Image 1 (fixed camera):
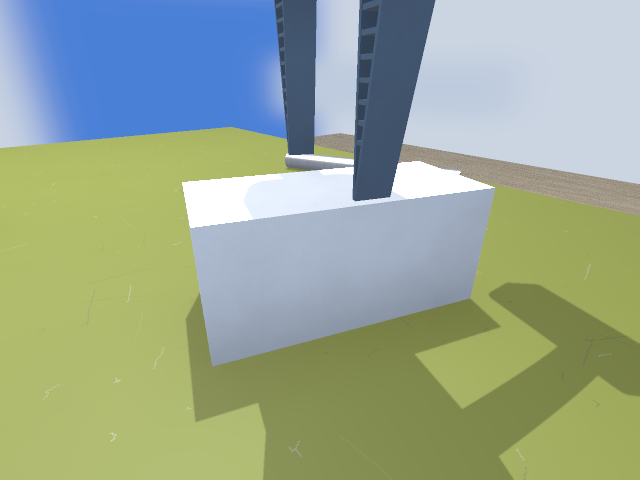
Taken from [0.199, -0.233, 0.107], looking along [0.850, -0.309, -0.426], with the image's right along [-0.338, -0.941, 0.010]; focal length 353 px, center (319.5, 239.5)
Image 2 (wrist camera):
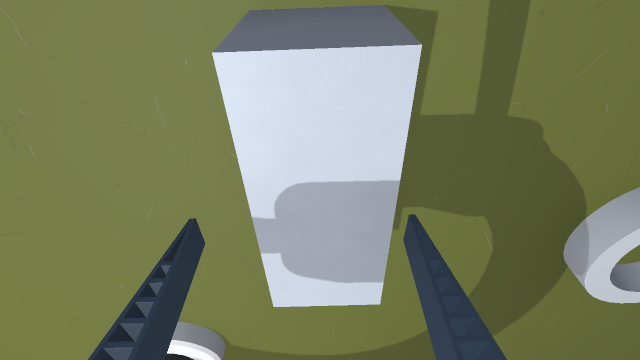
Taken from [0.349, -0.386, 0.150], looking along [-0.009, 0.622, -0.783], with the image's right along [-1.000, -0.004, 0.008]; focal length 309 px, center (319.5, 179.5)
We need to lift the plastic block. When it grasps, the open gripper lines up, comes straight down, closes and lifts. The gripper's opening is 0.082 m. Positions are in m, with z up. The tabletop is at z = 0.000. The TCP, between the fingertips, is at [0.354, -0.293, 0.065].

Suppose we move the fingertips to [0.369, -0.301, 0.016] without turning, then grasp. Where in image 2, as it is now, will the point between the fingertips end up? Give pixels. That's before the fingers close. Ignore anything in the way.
[277, 145]

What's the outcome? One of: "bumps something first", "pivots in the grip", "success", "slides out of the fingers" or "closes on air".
bumps something first
